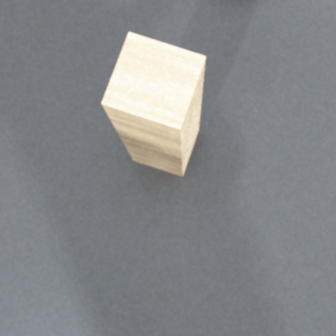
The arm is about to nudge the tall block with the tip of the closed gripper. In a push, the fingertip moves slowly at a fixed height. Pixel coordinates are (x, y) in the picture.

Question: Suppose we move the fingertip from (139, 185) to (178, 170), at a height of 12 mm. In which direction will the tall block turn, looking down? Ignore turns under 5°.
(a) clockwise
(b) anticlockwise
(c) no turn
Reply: b
